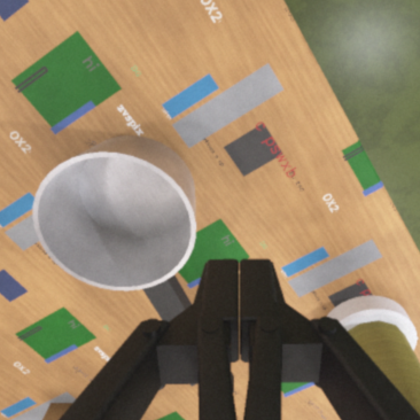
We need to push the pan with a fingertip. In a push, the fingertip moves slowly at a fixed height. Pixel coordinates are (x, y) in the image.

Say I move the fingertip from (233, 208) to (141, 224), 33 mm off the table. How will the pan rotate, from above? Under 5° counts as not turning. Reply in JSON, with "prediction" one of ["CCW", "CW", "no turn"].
{"prediction": "no turn"}

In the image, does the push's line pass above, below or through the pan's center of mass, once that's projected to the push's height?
Through it

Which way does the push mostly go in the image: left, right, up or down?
left
